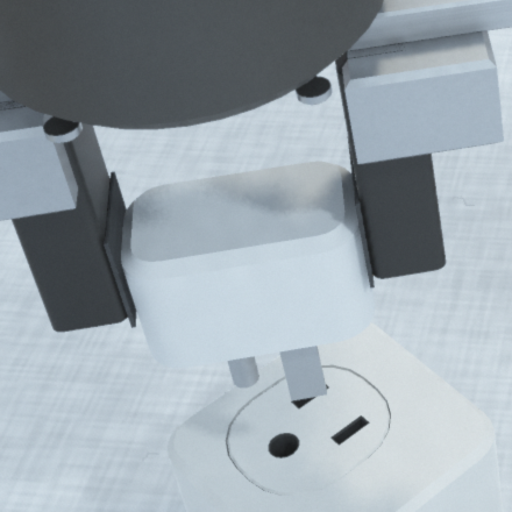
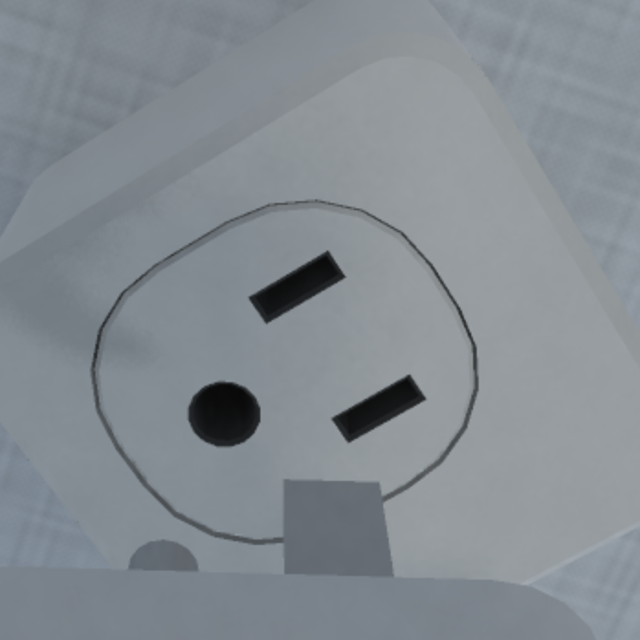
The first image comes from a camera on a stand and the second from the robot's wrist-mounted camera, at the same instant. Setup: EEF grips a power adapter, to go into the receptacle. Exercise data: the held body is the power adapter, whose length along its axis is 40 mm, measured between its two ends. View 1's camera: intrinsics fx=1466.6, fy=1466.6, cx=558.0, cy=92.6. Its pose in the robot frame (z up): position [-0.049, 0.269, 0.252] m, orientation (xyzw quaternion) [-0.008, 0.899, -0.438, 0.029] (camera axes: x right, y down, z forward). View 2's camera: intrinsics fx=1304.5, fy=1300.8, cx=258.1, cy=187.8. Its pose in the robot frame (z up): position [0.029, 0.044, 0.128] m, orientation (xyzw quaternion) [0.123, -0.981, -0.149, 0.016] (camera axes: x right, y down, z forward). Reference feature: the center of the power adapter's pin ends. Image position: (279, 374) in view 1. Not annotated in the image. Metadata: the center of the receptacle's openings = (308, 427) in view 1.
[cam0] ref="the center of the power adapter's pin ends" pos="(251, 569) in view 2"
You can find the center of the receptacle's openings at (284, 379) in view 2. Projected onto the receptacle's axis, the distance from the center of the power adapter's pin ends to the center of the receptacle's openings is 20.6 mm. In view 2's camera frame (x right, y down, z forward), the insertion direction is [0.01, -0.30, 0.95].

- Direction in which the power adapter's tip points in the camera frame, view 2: [0.01, -0.29, 0.96]
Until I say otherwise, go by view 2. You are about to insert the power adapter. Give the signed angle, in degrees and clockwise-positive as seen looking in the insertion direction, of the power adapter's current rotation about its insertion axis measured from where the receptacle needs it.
+33.9°
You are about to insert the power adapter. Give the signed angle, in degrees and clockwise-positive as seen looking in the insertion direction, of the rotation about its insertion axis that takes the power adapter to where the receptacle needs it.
-33.9°
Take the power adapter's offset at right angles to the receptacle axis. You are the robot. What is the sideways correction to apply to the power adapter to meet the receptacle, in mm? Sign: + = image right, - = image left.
+2.5 mm
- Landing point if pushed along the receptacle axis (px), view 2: (253, 425)
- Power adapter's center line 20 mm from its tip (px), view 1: (259, 296)
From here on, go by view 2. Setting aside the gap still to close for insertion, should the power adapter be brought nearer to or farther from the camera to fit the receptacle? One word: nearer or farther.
nearer
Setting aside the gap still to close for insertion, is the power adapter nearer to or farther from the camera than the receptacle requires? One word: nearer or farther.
farther
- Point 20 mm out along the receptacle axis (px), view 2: (288, 510)
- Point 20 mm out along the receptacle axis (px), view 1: (292, 357)
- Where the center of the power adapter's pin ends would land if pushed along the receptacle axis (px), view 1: (297, 447)
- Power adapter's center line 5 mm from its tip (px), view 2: (249, 613)
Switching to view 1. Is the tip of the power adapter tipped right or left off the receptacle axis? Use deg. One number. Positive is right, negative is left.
0.2
